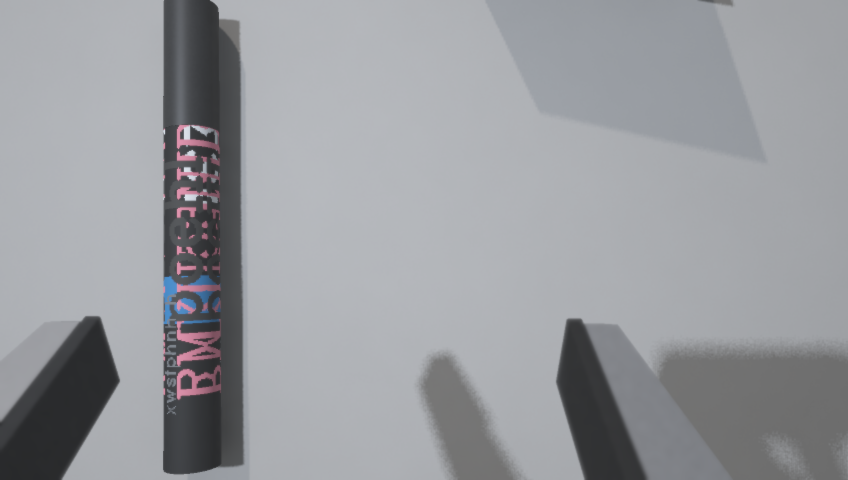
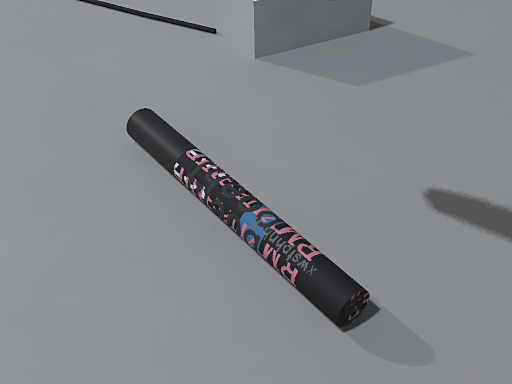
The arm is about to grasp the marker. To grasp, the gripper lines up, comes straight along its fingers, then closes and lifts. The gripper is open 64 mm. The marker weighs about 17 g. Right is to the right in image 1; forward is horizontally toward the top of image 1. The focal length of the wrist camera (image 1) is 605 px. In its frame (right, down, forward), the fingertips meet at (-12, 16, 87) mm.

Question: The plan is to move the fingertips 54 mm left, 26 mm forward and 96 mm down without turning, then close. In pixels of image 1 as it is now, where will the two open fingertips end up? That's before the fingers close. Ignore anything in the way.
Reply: (91, 232) and (304, 234)

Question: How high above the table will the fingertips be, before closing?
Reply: 8 mm

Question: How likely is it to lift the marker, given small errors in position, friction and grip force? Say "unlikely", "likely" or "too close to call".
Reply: likely

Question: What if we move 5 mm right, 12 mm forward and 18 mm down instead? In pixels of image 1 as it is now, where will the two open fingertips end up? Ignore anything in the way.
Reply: (194, 270) and (559, 273)
